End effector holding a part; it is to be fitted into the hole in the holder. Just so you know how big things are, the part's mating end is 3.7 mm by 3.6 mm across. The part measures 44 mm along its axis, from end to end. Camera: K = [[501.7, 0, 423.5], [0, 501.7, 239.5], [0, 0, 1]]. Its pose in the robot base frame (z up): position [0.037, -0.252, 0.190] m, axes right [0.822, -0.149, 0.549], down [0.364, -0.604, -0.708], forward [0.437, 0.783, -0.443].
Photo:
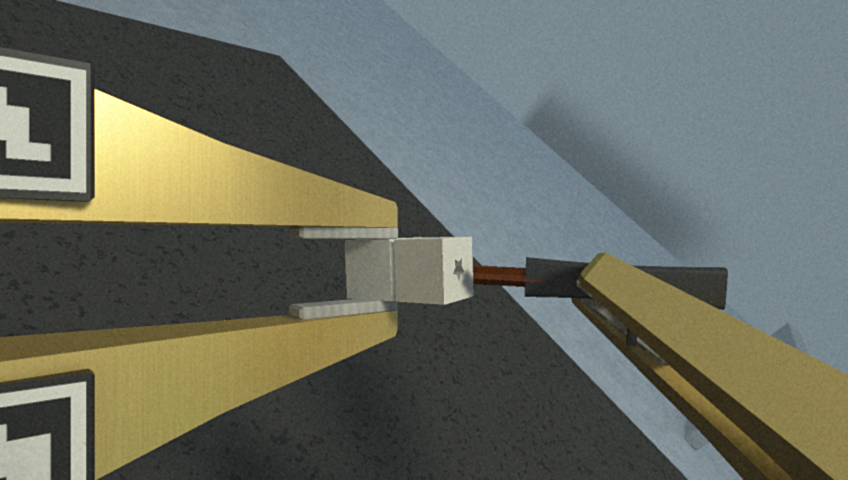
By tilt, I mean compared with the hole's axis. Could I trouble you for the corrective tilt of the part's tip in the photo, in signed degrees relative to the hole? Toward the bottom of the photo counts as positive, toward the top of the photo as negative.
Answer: +2°
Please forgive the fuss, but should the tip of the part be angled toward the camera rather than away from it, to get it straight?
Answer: No
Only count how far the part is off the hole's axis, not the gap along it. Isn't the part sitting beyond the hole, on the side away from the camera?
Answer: Yes
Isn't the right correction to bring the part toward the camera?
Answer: Yes
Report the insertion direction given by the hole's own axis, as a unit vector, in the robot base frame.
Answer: [-0.46, 0.54, -0.71]
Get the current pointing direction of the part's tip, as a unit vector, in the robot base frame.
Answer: [-0.75, 0.31, -0.58]
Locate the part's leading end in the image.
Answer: [473, 273]
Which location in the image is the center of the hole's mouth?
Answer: [458, 268]
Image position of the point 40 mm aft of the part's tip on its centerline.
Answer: [699, 287]
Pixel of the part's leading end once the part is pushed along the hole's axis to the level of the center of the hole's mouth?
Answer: [463, 273]
